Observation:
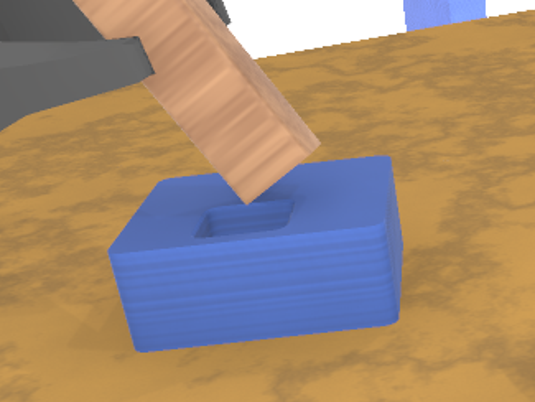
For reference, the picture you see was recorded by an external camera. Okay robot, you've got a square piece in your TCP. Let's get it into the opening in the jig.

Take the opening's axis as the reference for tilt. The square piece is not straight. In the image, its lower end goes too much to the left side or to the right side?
right
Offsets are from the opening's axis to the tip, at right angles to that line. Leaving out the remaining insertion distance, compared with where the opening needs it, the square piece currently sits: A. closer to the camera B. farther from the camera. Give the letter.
B
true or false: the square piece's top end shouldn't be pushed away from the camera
true
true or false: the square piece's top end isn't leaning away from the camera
false
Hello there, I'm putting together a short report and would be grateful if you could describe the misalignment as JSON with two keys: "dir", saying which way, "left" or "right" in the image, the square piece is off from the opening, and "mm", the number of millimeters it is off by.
{"dir": "right", "mm": 12.6}
